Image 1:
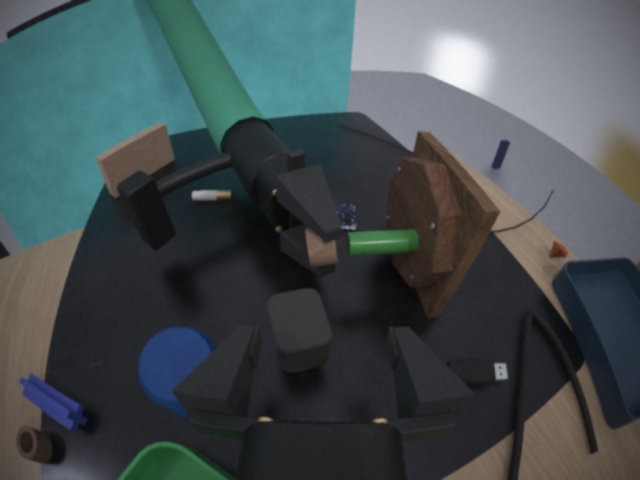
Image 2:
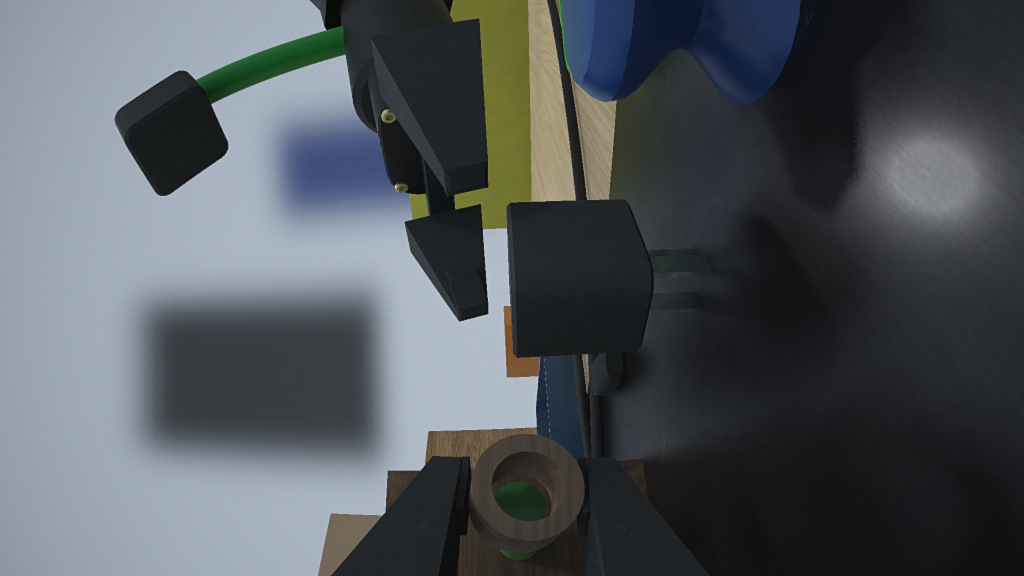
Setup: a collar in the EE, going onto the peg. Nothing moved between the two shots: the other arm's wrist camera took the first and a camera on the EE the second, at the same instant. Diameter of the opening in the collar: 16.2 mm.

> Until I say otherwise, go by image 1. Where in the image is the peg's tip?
[347, 244]
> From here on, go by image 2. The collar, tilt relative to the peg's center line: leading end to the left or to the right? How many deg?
left, 8°
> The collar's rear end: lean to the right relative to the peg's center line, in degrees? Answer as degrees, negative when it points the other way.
8
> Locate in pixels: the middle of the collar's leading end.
[518, 504]
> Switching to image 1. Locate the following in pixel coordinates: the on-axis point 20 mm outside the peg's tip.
[315, 245]
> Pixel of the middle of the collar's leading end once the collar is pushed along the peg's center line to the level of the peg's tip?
[347, 242]
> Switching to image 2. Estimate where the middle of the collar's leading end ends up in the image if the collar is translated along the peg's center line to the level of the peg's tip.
[518, 512]
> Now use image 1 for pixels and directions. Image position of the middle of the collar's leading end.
[334, 243]
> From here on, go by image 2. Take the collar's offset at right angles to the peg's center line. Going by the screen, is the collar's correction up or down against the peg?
The correction is up on the screen.
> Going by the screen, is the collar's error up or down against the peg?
The error is down on the screen.
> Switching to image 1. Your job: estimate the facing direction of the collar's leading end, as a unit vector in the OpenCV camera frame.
[0.99, -0.15, 0.00]
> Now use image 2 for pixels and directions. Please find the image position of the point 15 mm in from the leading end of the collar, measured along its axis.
[528, 487]
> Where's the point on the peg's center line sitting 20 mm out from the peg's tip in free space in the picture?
[518, 486]
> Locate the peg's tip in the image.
[518, 508]
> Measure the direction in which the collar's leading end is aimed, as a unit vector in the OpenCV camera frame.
[-0.12, 0.62, 0.77]
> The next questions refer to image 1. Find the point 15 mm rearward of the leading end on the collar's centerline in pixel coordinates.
[310, 247]
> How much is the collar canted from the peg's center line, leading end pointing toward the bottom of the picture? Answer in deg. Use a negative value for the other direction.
-6
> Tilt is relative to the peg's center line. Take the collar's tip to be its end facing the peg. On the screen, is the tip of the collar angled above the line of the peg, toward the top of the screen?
Yes
